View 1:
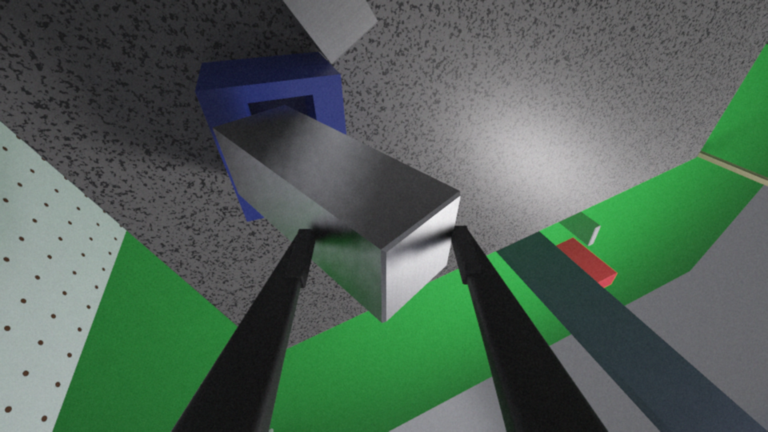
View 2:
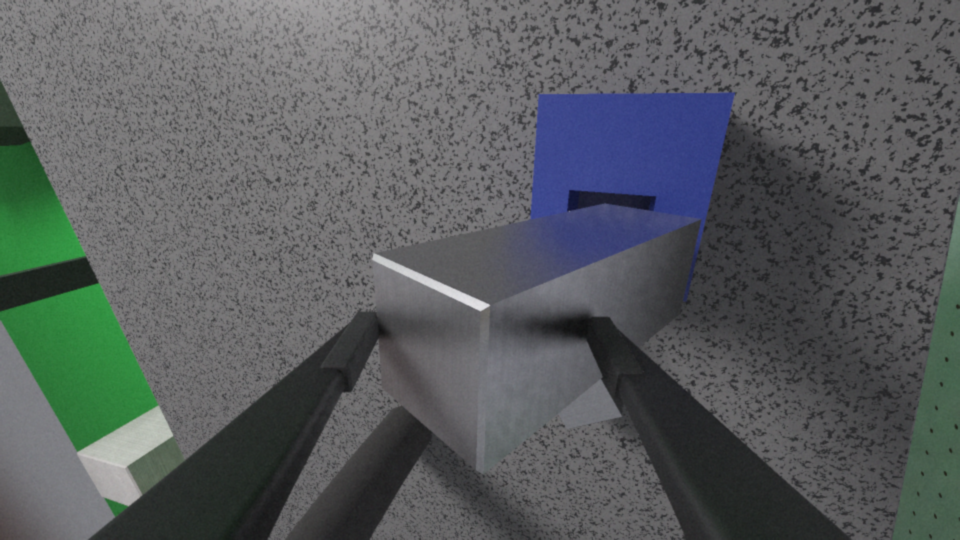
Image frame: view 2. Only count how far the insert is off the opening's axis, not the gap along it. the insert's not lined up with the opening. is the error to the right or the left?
to the right

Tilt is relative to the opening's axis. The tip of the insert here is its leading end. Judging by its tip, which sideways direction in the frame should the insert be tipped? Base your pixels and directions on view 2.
Left

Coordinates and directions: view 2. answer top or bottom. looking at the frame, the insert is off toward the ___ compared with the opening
bottom

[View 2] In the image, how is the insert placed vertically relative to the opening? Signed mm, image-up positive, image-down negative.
-2.7 mm
